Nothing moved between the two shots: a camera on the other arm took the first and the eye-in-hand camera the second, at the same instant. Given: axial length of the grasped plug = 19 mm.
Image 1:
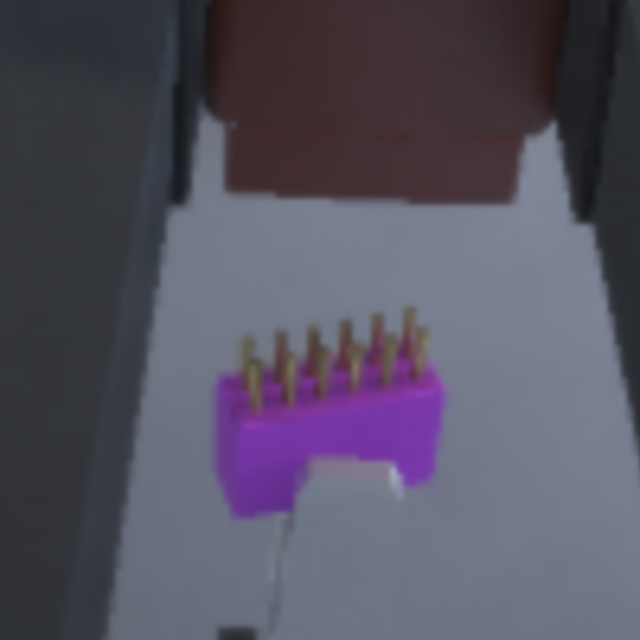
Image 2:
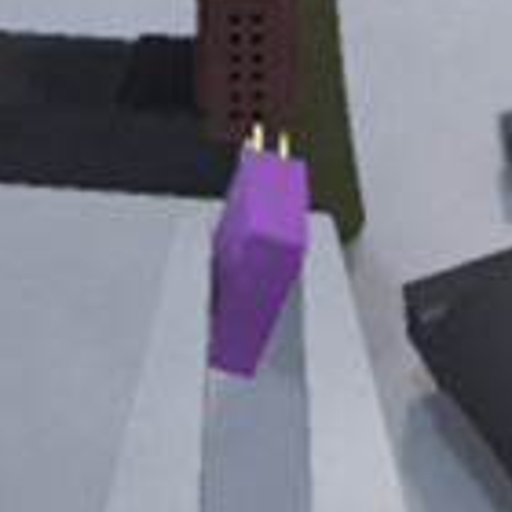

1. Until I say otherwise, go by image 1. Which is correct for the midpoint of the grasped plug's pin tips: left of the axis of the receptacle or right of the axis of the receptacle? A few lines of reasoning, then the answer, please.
Leading end at x=335, y=336, receptacle at x=369, y=161
Gap along the axis ≈ 20.4 mm
Pushed straight in, it lands at x=352, y=155
Its miss has a component of 17.4 px left
Scale that way ≈ 14.7 px/mm
Offset = 17.4 / 14.7 = 1.2 mm
=> Left

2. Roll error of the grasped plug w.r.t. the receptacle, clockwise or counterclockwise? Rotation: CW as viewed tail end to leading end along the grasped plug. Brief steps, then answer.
Across its leading end, its midline runs from x=252, y=351 to x=416, y=321
Matched to the receptacle, that would run from x=249, y=331 to x=421, y=339
So it's rolled about 19° clockwise
=> Clockwise

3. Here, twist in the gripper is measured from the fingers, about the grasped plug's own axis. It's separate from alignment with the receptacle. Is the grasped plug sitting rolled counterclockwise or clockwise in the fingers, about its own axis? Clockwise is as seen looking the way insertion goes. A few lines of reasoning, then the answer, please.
Across its leading end, its midline runs from x=252, y=351 to x=416, y=321
Square in the fingers, that would run from x=249, y=331 to x=421, y=339
So it's rolled about 19° clockwise
=> Clockwise
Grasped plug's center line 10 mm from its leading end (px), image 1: x=328, y=413
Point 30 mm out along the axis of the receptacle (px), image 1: x=343, y=416
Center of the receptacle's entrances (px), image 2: x=246, y=69
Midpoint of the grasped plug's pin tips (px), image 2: x=250, y=183
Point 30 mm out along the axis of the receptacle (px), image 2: x=244, y=232
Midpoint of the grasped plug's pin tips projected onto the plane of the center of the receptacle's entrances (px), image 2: x=250, y=77

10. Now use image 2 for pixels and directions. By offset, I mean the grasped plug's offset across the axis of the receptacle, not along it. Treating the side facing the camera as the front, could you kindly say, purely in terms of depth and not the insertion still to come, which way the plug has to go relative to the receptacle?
Toward the front
